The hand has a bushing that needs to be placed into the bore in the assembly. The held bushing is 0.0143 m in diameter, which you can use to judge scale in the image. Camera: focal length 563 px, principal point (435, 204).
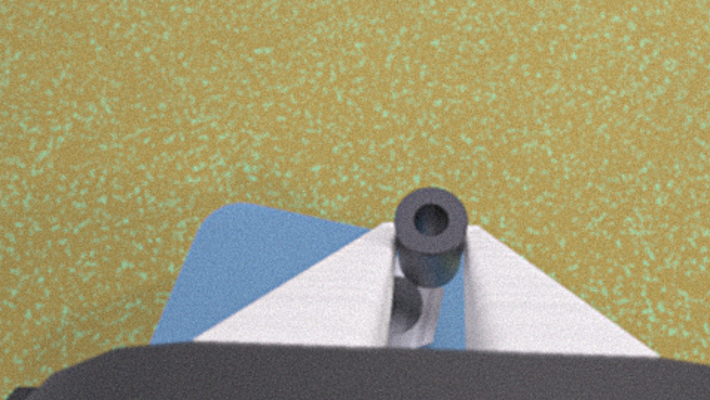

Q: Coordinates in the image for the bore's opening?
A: (392, 304)
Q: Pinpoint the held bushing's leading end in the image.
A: (429, 258)
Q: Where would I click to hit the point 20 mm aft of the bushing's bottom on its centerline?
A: (430, 226)
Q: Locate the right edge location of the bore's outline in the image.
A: (423, 302)
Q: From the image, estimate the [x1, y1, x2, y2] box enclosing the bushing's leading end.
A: [398, 229, 460, 288]
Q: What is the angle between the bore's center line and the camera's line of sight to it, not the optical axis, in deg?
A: 14°
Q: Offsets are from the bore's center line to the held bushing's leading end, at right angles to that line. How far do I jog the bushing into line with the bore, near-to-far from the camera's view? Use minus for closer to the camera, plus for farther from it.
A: -6.3 mm
